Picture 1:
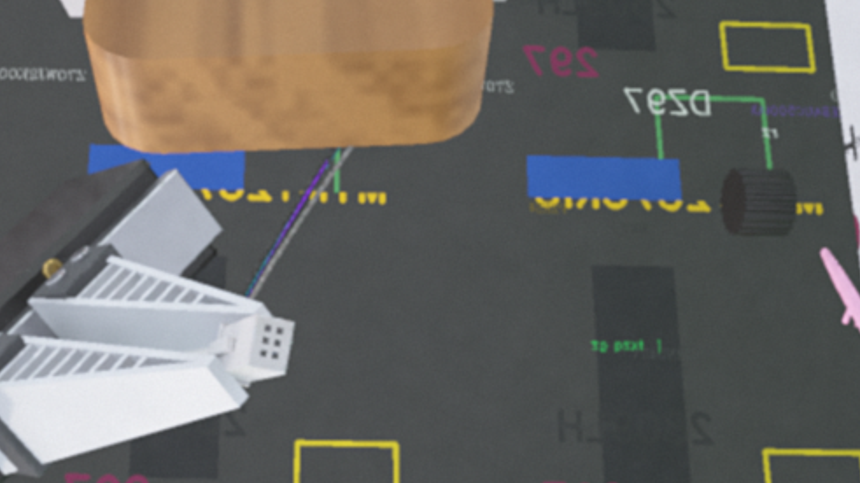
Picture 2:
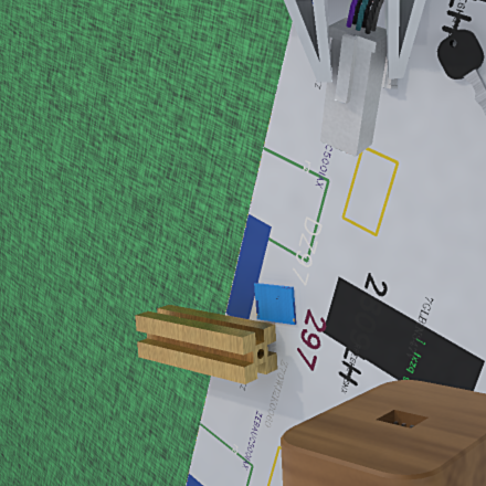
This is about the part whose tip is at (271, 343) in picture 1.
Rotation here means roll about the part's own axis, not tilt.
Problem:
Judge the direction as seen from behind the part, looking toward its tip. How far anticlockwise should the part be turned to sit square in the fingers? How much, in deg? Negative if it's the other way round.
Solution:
32
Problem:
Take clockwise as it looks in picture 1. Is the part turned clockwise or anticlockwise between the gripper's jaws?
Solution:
Anticlockwise
